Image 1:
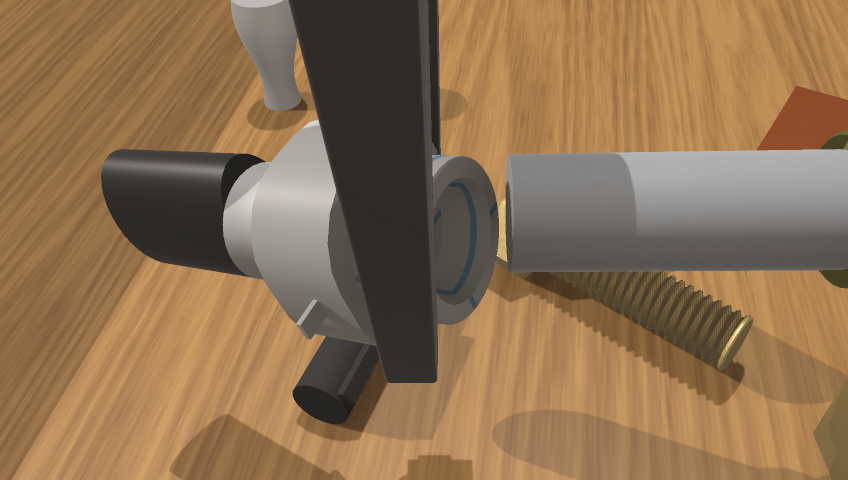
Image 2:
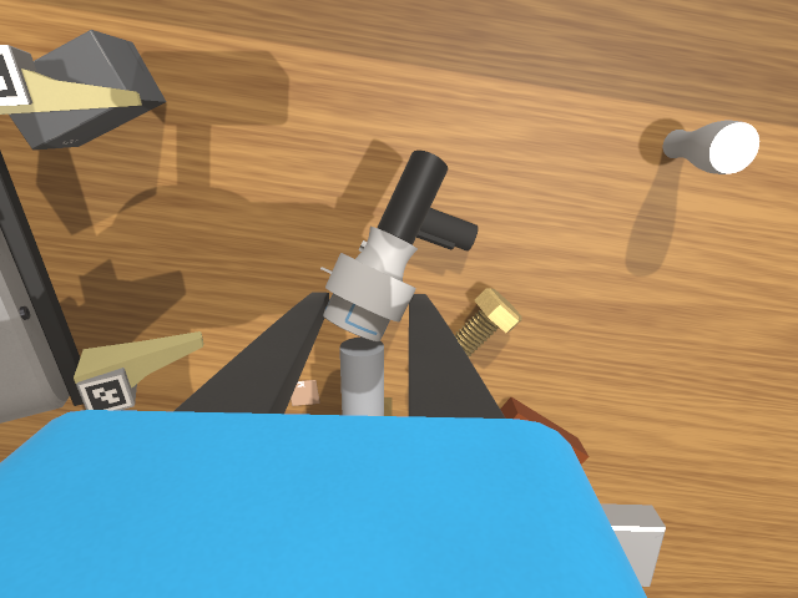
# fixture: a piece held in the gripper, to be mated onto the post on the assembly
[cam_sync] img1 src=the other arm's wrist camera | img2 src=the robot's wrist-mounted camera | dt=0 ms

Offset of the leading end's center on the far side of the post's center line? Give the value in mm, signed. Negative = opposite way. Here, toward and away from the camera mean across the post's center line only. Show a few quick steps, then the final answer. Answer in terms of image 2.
Image 2: leading end at (351, 328), post at (361, 346)
Image 1: leading end at (461, 241), post at (509, 213)
Let g be the gap along the axis, d the offset away from image 2's camera, and s the offset to the right in image 2
s ≈ -4.0 mm
In image 2 it looks 7.5 mm out along the axis: 0.9 g + 0.44 d + 0.01 s = 7.5
In image 1 it looks 4.1 mm across the axis (down is positive): 0.79 d - 0.61 s = 4.1
Solving: g = 7.4 mm, d = 2.1 mm
Final answer: 2.1
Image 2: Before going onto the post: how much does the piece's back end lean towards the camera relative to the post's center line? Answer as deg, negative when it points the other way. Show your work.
If it were straight, the piece would be seen about 66° from end-on
It's seen about 82° from end-on
Its back end leans 82 - 66 = 16° farther from the camera, so its leading end points closer to the camera
Final answer: -16
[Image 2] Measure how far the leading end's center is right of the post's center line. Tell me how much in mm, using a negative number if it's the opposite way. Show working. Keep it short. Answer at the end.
Leading end at (351, 328), post at (361, 346)
Gap along the axis ≈ 7.4 mm
Pushed straight on, it lands at (352, 344)
Its miss has a component of 9.8 px left
Scale that way ≈ 2.45 px/mm
Offset = 9.8 / 2.45 = 4.0 mm
Final answer: -4.0
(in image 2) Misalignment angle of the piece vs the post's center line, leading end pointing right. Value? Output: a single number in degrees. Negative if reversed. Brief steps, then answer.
Leading end at (351, 328)
50 mm back along its center line: (404, 216)
If it were straight, that would be at (348, 204)
The difference has a component of 57.3 px right
At about 2.59 px/mm, that's 57.3 / 2.59 = 22.1 mm
Its back end leans asin(22.1 / 50) = 26° that way, so its leading end points left
Final answer: -26
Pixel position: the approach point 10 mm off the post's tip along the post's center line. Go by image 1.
(443, 214)
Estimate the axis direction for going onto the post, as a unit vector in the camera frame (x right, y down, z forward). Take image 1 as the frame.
[1.00, -0.01, -0.05]
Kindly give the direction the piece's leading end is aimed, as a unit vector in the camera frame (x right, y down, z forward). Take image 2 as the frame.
[-0.43, 0.90, 0.04]
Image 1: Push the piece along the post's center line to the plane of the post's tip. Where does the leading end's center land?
(510, 240)
